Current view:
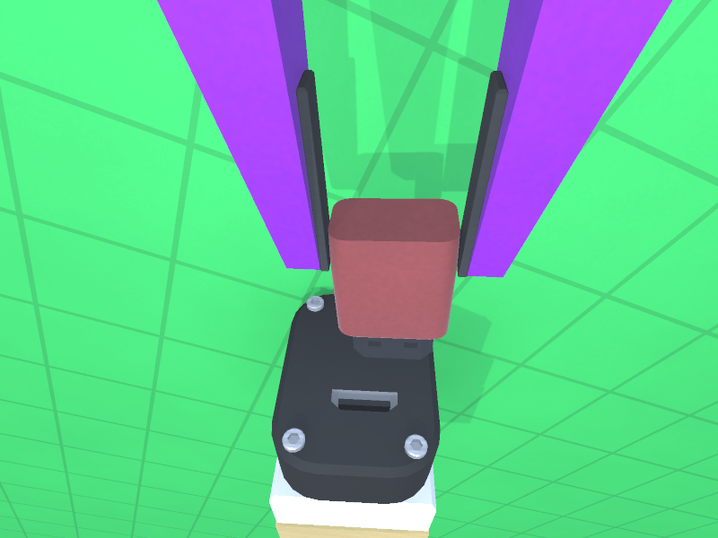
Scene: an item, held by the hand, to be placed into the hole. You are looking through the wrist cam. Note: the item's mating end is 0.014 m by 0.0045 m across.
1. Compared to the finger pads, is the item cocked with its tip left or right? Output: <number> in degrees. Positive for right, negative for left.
1.4
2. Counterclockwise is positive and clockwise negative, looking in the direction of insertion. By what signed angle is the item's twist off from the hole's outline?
-2.1°
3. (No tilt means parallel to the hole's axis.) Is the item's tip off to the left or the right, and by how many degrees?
The right, 3.8°
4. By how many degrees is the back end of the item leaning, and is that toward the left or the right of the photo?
3.8°, toward the left.
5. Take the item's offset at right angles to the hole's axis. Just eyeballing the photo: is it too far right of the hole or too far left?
It's too far right.
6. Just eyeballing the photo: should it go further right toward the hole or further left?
It should go further left.
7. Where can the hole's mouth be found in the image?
(364, 400)
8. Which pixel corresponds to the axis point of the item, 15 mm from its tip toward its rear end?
(393, 291)
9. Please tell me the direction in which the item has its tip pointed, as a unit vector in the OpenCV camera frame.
[0.05, 0.72, 0.69]
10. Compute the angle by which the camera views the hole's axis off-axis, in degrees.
29.0°
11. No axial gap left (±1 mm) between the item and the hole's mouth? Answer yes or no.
no
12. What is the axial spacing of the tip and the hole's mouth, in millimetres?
20 mm
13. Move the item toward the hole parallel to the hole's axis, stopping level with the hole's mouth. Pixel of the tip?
(386, 404)
